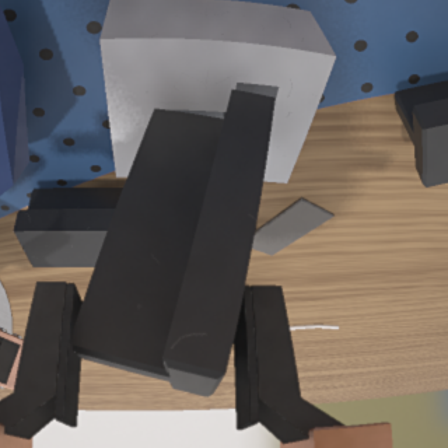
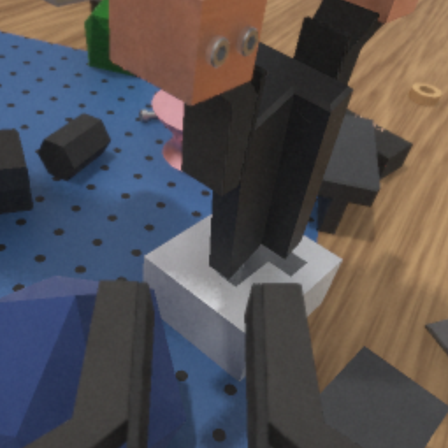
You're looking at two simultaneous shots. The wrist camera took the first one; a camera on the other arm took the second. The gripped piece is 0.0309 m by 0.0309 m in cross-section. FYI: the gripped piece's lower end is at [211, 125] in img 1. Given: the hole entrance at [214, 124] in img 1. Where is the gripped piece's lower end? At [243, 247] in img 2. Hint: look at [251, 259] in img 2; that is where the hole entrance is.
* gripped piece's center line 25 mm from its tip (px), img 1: [191, 196]
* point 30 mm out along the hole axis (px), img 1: [222, 205]
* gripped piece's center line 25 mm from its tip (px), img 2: [250, 204]
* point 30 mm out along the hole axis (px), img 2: [269, 195]
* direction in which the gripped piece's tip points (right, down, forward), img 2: [0.00, 0.45, 0.89]
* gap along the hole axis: 4.7 mm
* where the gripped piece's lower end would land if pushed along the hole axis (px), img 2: [241, 256]
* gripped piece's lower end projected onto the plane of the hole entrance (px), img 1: [210, 114]
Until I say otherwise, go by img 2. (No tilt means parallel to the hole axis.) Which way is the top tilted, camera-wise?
Toward the camera.
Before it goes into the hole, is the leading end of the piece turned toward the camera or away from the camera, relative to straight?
away
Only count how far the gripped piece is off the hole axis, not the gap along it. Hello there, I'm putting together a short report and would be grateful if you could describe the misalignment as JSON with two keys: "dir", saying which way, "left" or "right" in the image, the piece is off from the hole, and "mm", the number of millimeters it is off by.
{"dir": "left", "mm": 4.0}
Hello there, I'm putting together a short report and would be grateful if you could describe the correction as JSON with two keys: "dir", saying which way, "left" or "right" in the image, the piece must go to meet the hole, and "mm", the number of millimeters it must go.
{"dir": "right", "mm": 4.0}
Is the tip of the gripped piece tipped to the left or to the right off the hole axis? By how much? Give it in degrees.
3° right
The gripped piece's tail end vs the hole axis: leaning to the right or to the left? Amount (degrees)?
3° left
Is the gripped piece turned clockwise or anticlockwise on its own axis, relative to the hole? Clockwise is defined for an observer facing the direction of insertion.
anticlockwise
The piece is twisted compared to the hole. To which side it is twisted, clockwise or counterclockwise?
Counterclockwise
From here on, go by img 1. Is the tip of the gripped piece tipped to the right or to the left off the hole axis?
right
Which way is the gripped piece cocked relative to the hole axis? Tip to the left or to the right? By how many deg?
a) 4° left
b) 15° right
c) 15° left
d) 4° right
b
